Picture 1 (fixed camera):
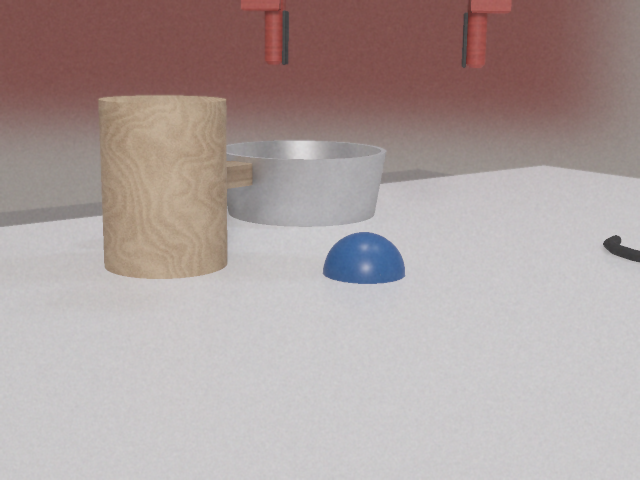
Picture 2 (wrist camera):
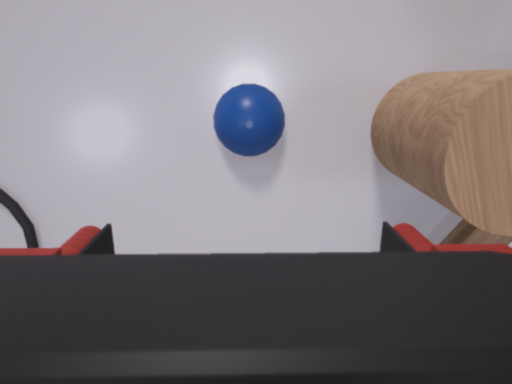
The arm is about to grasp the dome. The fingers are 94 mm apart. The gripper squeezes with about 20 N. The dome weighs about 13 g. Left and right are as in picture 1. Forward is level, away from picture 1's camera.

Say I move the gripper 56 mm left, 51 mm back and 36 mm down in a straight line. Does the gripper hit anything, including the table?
Yes.
